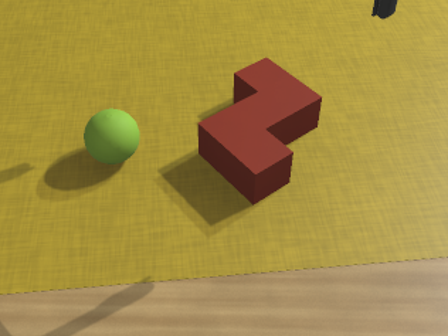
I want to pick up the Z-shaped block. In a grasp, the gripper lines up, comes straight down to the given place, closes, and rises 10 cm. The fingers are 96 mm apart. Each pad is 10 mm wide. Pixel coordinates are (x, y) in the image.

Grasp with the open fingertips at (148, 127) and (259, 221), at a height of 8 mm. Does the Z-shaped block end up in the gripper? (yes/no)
no
